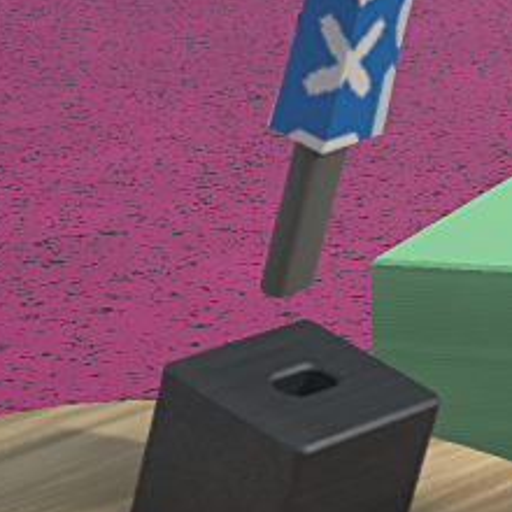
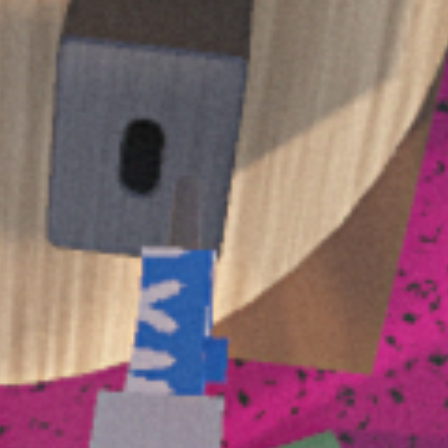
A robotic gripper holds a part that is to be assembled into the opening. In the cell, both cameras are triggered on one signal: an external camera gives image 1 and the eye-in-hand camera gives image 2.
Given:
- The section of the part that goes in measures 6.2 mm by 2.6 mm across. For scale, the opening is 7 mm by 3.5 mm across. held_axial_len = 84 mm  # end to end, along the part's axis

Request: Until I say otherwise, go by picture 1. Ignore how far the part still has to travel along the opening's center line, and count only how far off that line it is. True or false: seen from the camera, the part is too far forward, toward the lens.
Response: False

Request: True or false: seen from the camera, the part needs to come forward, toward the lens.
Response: True

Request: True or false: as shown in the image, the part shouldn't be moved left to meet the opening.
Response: True

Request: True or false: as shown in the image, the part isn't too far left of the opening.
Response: False

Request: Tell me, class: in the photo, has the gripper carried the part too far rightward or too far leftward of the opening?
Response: It has carried it too far leftward.
